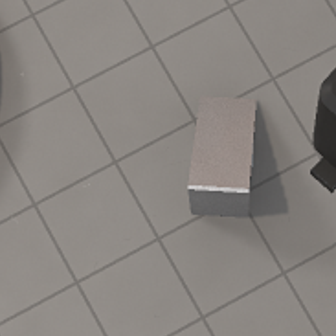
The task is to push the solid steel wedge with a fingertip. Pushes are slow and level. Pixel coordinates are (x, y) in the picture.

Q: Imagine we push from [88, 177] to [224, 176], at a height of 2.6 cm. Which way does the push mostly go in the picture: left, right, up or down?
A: right

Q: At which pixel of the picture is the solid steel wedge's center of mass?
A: [222, 165]

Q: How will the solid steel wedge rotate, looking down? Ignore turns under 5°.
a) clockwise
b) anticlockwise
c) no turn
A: b
